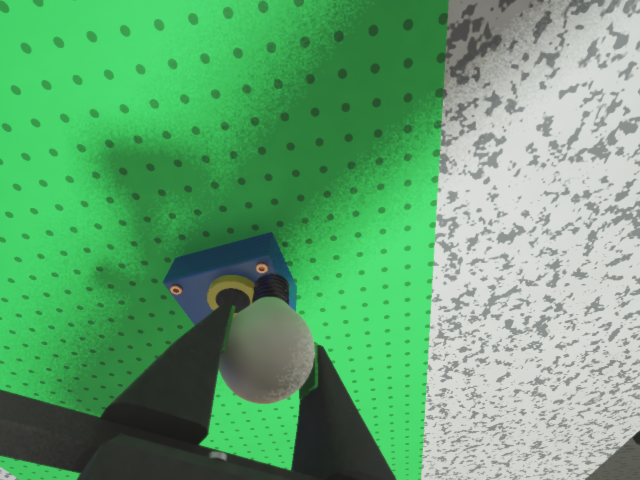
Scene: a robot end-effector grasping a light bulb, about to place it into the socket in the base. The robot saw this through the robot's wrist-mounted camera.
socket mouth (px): (233, 300)
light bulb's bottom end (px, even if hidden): (272, 285)
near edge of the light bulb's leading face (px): (274, 273)
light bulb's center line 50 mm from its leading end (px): (265, 376)
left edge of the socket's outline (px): (215, 298)
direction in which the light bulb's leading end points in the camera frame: [-0.07, -0.55, 0.83]
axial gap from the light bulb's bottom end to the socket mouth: 8 mm
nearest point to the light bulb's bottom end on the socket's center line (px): (230, 312)
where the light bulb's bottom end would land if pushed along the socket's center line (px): (273, 274)
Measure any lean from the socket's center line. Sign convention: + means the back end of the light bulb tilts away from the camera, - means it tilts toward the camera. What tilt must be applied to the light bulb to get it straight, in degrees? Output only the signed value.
+2
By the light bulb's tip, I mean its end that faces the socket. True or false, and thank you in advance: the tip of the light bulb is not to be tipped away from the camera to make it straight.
True
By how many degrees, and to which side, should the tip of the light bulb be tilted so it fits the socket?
2° to the right
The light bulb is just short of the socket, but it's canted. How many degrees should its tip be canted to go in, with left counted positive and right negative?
-2°
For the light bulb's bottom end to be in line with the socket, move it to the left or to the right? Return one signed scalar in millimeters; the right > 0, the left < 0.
-18
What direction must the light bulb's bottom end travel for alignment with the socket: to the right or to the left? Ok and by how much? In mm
left, 18 mm
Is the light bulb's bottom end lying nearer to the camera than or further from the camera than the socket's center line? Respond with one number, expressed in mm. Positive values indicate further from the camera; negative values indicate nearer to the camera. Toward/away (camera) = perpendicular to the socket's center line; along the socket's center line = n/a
-23
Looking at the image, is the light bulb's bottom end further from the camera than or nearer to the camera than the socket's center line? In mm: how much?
nearer, 23 mm
